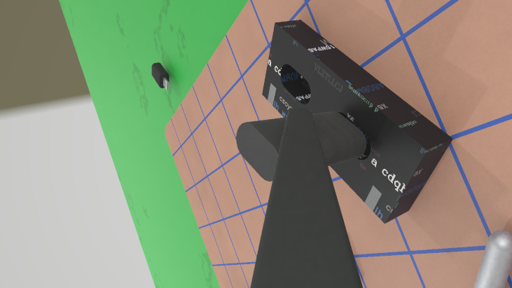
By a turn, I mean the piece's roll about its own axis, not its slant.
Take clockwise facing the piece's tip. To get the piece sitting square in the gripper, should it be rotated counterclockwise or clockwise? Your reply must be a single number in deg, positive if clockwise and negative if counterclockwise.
8
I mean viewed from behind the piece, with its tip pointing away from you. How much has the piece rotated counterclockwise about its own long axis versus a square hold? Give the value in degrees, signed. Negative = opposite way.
-8
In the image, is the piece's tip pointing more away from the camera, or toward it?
away
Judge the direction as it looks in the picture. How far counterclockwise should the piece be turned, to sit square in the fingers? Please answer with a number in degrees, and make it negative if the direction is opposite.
8
